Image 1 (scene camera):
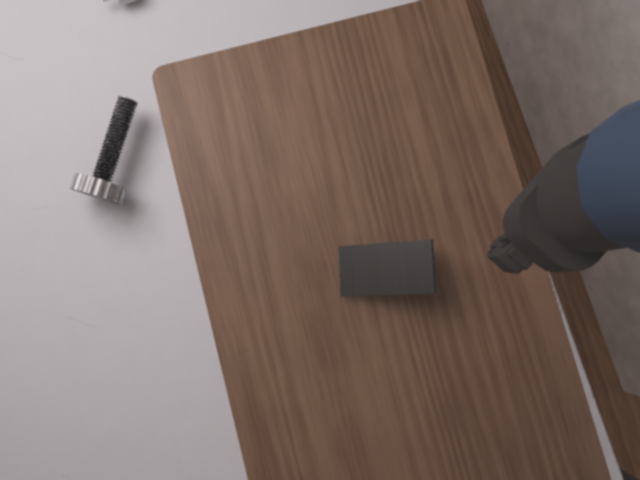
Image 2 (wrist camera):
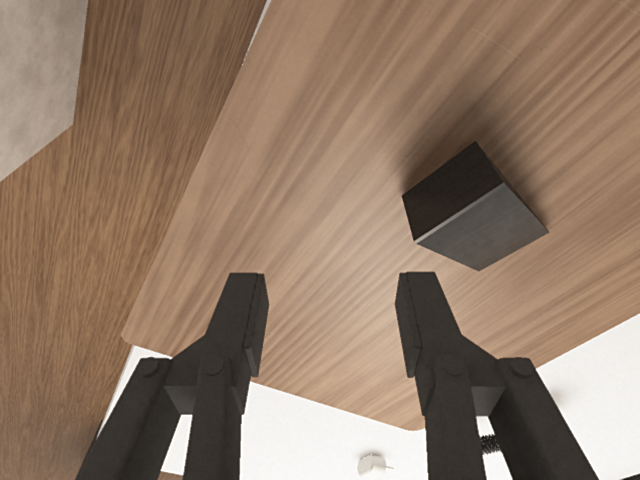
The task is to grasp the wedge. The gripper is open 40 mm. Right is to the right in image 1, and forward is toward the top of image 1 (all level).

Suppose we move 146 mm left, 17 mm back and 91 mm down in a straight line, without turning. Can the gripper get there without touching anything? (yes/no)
yes
